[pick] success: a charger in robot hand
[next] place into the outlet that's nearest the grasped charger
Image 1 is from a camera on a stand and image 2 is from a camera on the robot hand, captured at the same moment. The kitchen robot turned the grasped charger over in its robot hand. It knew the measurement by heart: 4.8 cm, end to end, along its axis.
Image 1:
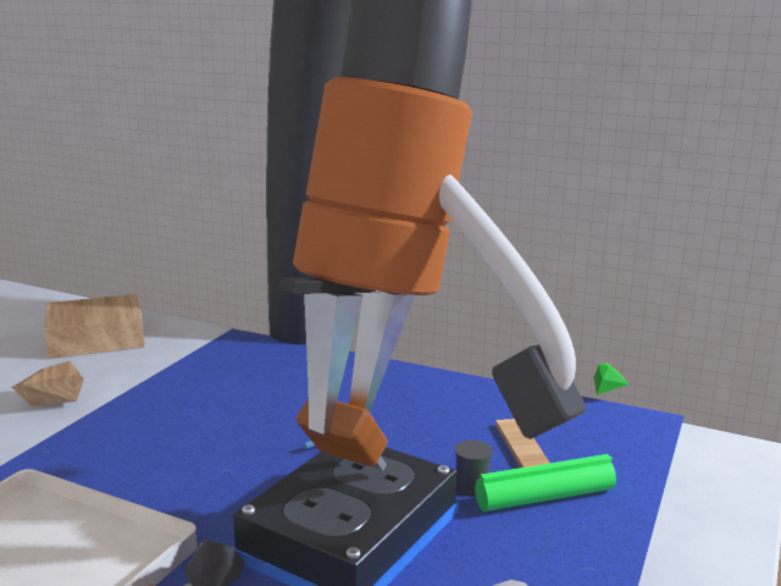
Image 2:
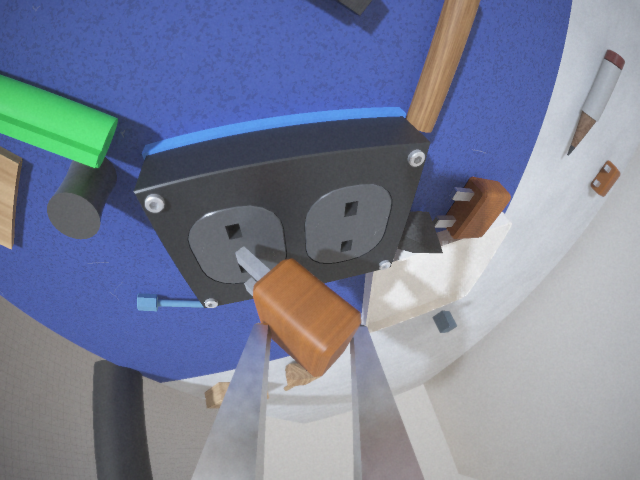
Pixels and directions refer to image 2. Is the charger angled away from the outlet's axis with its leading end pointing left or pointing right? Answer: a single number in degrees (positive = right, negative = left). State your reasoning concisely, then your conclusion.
Leading end at [244, 269]
30 mm back along its center line: [300, 320]
If it were straight, that would be at [255, 341]
The difference has a component of 48.1 px right
At about 2.9 px/mm, that's 48.1 / 2.9 = 16.6 mm
Its back end leans asin(16.6 / 30) = 34° that way, so its leading end points left
Answer: -34

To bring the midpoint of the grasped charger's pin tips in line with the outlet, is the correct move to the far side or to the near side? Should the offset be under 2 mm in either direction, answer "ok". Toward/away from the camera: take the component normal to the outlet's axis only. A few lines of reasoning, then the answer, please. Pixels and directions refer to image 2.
Image 2: leading end at [244, 269], outlet at [240, 250]
Image 1: leading end at [364, 461], outlet at [373, 472]
Let g be the gap along the axis, d the offset away from image 2's camera, and s the offset to the right in image 2
s ≈ 0.7 mm
In image 2 it looks 7.5 mm out along the axis: 0.77 g + 0.64 d = 7.5
In image 1 it looks -5.2 mm across the axis (right is positive): -0.76 d - 0.65 s = -5.2
Solving: g = 4.6 mm, d = 6.2 mm
Answer: near side

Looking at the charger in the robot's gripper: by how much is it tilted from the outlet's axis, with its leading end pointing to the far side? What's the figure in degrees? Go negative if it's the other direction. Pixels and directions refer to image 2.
-1
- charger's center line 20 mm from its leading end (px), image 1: [350, 442]
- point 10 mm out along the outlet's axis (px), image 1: [373, 456]
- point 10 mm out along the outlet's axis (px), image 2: [242, 272]
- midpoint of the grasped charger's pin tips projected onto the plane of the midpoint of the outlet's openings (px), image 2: [243, 260]
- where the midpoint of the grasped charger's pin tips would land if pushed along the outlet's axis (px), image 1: [364, 468]

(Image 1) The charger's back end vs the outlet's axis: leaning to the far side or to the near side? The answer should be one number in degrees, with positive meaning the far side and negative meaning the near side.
-26

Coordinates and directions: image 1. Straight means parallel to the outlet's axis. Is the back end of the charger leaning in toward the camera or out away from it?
toward
